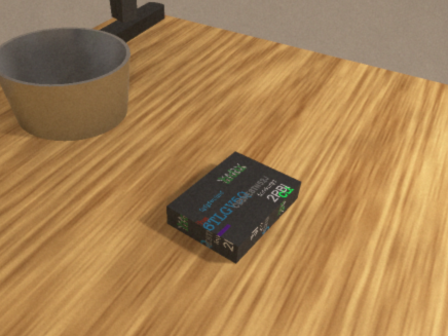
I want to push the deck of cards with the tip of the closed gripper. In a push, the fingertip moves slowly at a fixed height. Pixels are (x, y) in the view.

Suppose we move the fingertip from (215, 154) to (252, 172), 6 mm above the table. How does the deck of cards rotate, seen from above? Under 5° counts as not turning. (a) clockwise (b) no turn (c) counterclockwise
a
